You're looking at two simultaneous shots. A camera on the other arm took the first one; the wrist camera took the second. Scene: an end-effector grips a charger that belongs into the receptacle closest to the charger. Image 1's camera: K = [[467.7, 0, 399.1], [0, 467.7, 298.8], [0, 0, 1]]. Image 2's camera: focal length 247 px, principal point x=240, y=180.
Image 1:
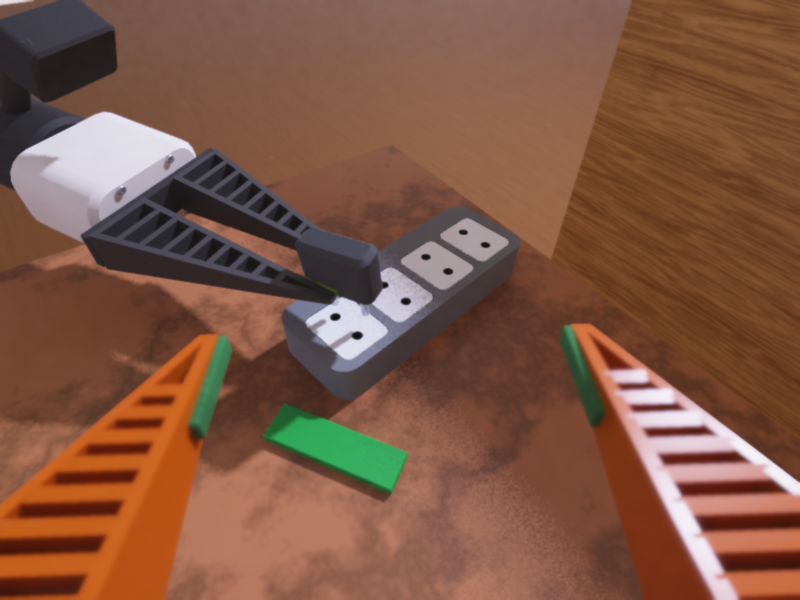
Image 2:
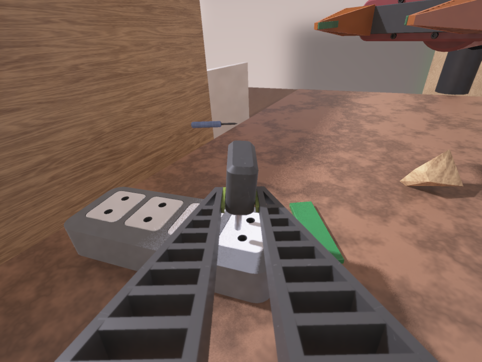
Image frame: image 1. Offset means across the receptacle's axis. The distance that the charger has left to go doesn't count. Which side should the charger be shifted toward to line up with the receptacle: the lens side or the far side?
the lens side

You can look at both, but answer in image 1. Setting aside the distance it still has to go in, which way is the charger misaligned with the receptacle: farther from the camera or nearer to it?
Farther

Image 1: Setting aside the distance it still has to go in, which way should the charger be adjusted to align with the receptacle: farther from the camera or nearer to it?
Nearer

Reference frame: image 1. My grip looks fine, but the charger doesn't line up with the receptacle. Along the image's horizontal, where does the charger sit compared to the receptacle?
To the right of it.

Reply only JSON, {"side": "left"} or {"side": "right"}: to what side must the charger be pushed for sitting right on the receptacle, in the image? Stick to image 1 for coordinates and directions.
{"side": "left"}

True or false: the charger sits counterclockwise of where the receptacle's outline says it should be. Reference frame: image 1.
True.

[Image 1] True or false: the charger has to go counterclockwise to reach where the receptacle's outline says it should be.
False.

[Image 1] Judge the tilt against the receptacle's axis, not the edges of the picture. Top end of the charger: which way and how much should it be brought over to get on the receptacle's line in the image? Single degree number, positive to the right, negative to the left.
5.0°

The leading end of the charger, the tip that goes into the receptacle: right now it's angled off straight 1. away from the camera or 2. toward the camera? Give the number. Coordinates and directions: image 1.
1

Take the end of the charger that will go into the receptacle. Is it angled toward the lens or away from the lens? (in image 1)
Away from the lens
